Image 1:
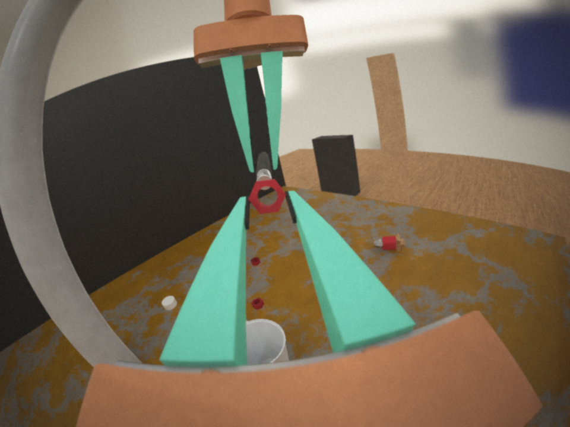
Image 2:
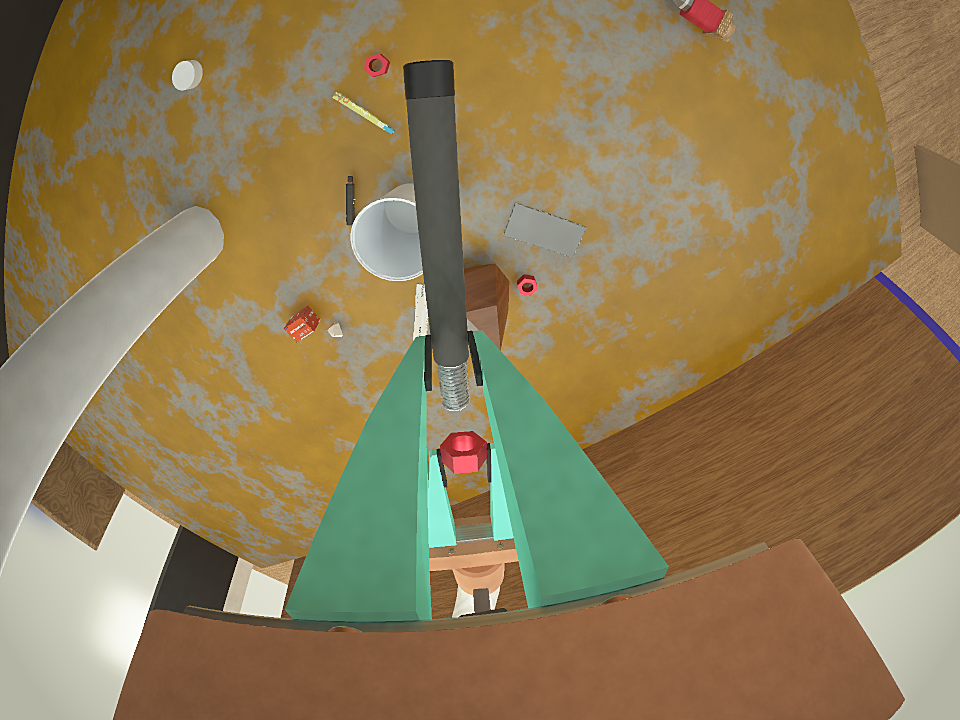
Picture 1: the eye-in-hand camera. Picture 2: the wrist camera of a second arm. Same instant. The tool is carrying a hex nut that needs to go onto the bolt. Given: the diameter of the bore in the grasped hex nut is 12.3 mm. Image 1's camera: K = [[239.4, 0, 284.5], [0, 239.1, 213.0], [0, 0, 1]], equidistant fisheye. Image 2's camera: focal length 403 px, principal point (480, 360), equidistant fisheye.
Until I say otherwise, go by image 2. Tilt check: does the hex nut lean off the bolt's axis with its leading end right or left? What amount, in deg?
right, 2°
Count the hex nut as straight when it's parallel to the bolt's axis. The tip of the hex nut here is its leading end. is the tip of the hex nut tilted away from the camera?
yes
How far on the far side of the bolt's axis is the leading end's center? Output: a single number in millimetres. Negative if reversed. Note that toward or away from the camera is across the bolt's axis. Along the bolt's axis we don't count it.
1.1
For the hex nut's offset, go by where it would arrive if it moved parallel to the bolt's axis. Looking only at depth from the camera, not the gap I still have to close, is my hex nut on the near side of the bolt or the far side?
It's on the far side.
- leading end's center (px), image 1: (267, 195)
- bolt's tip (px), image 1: (264, 182)
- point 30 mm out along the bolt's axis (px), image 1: (265, 194)
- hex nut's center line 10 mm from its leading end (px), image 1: (267, 196)
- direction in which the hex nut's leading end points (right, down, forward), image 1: [-0.04, -0.17, 0.99]
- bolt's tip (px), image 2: (455, 402)
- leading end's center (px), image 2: (463, 443)
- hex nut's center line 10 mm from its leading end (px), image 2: (464, 459)
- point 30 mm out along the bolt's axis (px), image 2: (460, 447)
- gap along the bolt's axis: 28.3 mm
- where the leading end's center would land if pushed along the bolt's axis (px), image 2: (459, 399)
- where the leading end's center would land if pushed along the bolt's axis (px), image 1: (266, 183)
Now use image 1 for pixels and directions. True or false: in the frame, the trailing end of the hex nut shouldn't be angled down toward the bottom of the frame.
False
